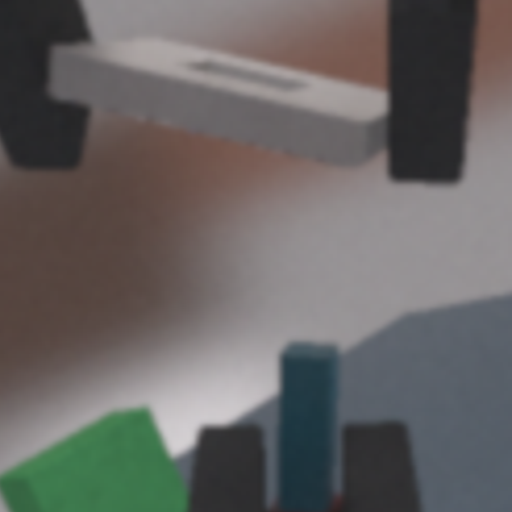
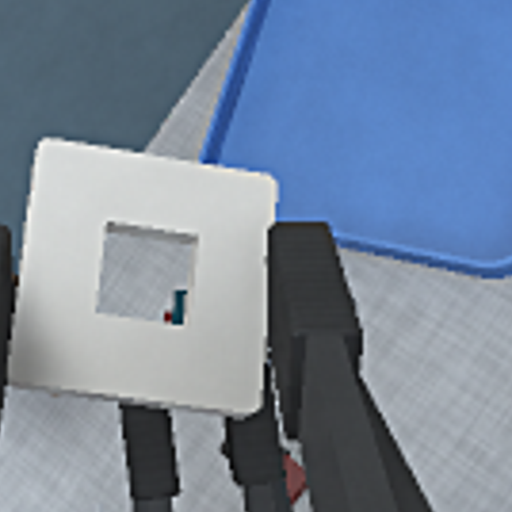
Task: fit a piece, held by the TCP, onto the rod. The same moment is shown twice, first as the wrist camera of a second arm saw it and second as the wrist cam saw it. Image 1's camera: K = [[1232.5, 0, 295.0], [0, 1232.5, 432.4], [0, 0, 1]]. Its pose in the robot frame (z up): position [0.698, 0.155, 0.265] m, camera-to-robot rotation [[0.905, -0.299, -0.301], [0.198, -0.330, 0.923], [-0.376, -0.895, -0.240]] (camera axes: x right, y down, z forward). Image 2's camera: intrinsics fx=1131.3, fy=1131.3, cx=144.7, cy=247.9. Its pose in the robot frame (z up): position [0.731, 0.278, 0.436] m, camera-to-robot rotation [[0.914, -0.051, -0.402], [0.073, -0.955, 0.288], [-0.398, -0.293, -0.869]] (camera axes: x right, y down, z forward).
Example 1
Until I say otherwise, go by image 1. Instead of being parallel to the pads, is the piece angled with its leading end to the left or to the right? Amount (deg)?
10 degrees left

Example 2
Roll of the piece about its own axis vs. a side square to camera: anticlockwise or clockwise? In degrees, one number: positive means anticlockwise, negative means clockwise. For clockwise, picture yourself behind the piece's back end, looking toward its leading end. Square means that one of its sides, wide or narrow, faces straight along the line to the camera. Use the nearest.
-14

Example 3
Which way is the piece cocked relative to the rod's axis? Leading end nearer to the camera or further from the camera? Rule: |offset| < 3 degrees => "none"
none

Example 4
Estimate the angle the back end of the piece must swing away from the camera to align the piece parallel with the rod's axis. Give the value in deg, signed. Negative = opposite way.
+2

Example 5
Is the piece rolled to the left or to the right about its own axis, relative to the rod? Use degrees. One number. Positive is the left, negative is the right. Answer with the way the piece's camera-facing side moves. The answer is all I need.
+1

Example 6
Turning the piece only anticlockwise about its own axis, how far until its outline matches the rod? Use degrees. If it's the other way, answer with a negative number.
+1

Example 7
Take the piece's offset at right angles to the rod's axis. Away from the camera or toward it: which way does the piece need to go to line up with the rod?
away

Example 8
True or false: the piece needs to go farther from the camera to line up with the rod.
True

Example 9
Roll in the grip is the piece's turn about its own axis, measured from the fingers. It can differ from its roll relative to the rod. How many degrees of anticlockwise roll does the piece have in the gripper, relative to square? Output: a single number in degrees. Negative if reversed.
-6
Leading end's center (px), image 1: x=240, y=118
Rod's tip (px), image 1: x=309, y=349
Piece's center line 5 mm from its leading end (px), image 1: x=246, y=82
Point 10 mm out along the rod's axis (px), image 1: x=311, y=284
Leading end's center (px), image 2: x=141, y=282
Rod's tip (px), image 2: x=192, y=310
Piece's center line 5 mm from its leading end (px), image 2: x=147, y=275
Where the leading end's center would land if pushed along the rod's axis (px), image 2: x=142, y=326
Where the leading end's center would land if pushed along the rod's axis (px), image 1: x=239, y=351
